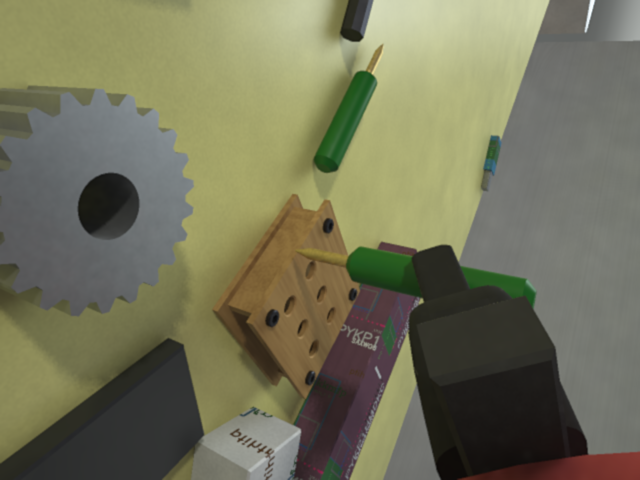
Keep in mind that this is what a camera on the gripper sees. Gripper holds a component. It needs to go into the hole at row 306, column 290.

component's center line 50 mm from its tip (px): (489, 293)
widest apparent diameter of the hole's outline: 19 px
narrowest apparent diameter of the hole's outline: 9 px
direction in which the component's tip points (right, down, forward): [-0.85, -0.16, 0.50]
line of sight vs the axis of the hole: 60°
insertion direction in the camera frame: [-0.86, -0.19, 0.48]
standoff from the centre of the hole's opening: 1.9 mm
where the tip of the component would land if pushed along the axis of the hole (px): (289, 249)
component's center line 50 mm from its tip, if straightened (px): (489, 298)
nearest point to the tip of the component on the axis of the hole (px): (295, 307)
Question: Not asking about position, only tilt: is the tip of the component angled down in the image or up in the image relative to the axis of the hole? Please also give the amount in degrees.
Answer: down, 1°
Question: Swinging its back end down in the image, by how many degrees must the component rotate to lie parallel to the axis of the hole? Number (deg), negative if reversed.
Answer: 1
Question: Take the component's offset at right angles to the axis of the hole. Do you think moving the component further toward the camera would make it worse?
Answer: Yes
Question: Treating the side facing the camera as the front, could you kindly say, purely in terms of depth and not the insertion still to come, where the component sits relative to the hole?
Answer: In front of it
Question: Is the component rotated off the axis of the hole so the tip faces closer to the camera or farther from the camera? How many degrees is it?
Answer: farther, 2°
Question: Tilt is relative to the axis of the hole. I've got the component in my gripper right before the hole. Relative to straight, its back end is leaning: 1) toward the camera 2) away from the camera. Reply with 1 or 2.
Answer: 1
